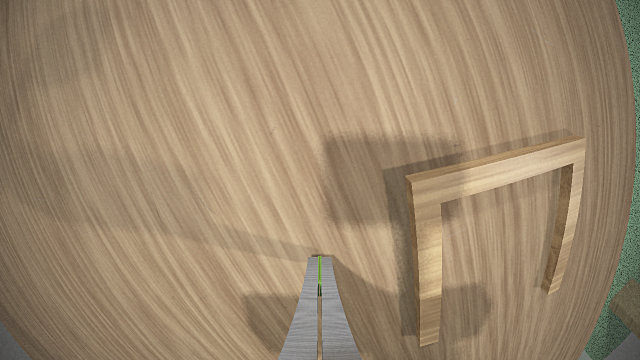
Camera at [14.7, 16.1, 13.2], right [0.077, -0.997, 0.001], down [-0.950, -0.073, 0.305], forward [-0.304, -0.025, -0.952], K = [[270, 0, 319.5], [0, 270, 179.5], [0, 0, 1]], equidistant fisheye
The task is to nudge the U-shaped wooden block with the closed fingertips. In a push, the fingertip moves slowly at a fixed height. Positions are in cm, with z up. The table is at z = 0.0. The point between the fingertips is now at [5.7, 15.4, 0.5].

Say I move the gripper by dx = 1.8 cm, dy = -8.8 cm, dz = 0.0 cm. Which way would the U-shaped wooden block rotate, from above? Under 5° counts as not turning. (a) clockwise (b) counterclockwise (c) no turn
c
